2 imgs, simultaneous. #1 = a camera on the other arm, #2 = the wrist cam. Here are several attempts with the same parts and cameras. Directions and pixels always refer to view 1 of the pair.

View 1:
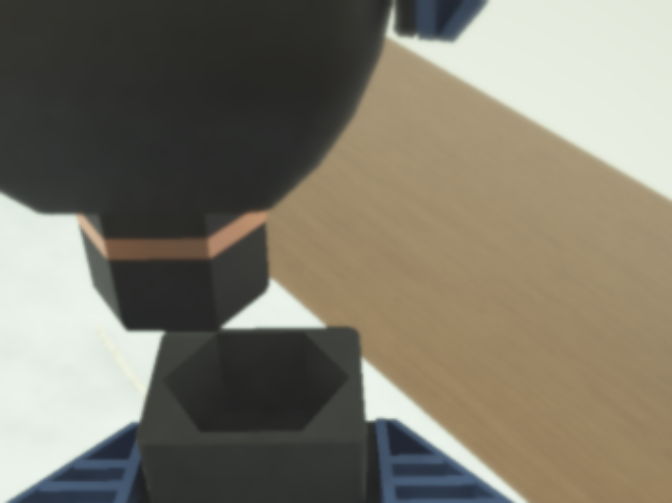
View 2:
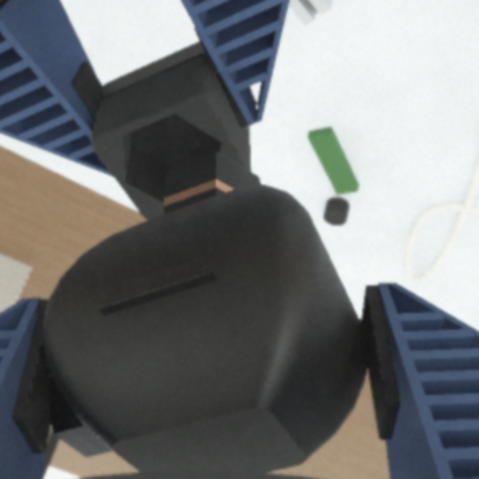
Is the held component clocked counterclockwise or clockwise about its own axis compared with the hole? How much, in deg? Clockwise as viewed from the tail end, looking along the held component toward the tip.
0 deg
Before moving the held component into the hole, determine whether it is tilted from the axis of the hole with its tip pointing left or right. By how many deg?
0 deg
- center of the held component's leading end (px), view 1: [182, 293]

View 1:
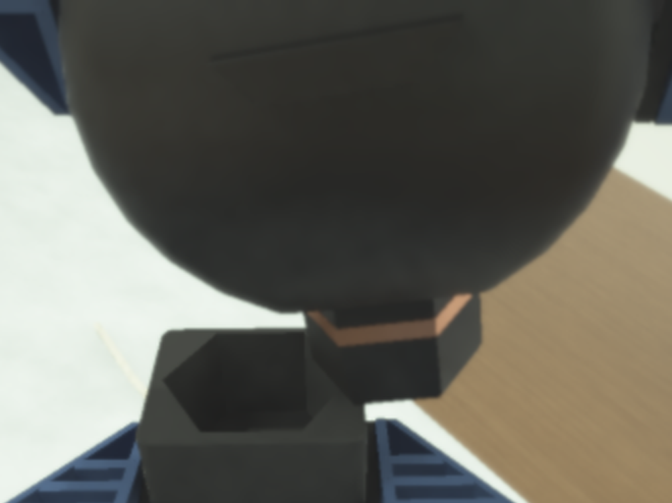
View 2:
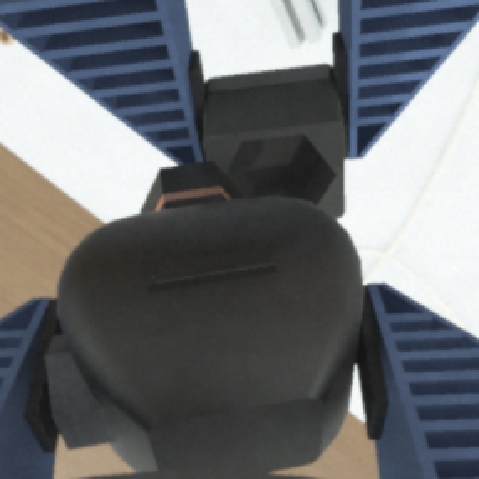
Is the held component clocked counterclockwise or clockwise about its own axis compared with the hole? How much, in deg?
4 deg clockwise
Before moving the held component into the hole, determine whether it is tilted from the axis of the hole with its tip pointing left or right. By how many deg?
9 deg right
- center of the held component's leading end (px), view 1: [397, 357]

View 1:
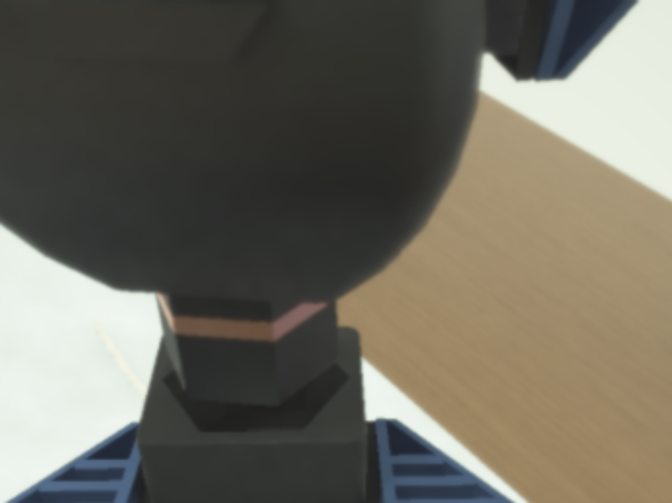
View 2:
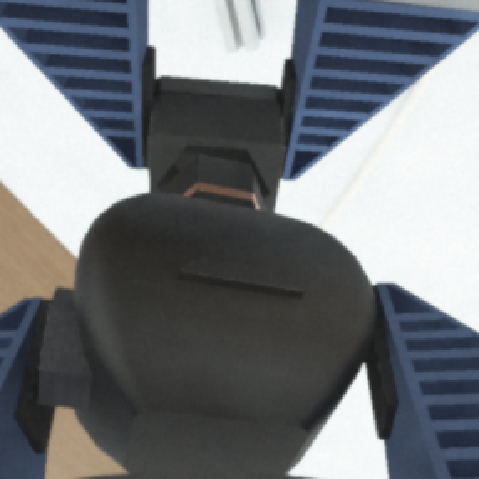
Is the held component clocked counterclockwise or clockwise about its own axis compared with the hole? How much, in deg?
9 deg clockwise
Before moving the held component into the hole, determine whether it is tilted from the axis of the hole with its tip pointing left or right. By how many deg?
1 deg right
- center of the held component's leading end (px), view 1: [250, 357]

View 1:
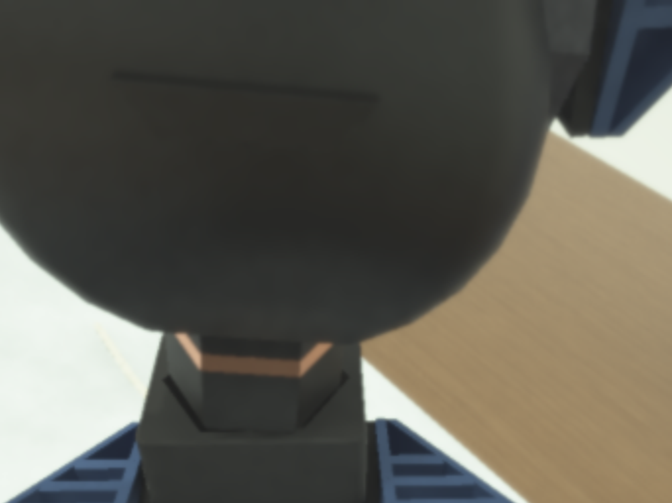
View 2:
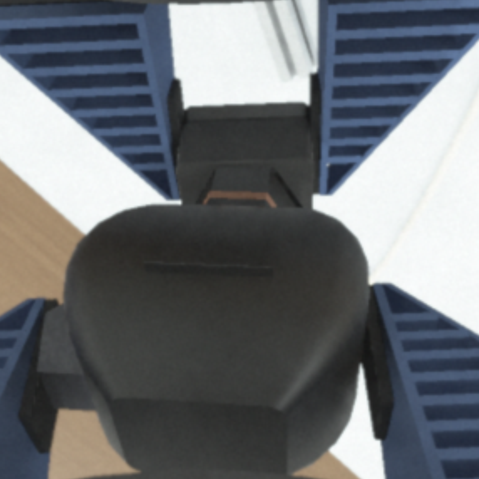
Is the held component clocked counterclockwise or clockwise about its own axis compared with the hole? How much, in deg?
0 deg
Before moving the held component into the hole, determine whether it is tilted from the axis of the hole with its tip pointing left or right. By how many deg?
5 deg left
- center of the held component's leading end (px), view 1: [254, 383]
